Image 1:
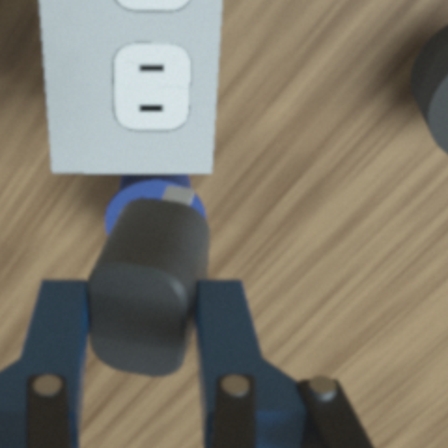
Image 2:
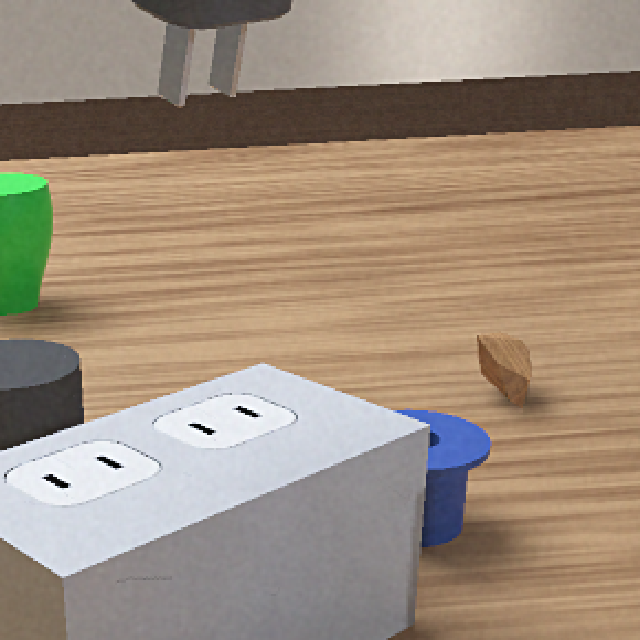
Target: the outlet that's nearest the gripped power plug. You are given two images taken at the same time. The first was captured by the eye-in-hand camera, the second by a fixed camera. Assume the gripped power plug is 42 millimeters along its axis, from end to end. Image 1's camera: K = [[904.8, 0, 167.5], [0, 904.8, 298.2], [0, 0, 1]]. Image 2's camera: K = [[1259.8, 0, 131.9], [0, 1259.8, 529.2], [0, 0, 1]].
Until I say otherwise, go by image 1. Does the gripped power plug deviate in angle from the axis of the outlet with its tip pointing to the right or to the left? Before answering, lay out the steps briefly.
Tip at [180, 211]
30 mm back along its center line: [149, 289]
If it were straight, that would be at [184, 293]
The difference has a component of 35.3 px to the left
At about 4.76 px/mm, that's 35.3 / 4.76 = 7.4 mm
Its back end leans asin(7.4 / 30) = 14° that way, so its tip points to the right
Answer: right
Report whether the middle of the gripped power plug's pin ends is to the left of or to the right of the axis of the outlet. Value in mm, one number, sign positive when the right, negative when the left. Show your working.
Tip at [180, 211], outlet at [151, 88]
Gap along the axis ≈ 64.6 mm
Pushed straight in, it lands at [173, 84]
Its miss has a component of 22.0 px to the right
Scale that way ≈ 3.45 px/mm
Offset = 22.0 / 3.45 = 6.4 mm
Answer: 6.4
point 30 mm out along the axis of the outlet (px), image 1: [152, 141]
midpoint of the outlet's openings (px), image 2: [225, 420]
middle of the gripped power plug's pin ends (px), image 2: [196, 96]
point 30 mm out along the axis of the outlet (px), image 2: [224, 280]
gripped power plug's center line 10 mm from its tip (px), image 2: [204, 42]
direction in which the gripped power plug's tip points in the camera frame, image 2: [-0.11, 0.77, 0.63]
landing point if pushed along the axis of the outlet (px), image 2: [200, 413]
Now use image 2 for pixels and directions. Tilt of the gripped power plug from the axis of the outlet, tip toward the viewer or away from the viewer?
away
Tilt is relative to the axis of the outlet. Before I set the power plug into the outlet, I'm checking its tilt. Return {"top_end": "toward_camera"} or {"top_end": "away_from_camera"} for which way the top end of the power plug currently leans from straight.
{"top_end": "toward_camera"}
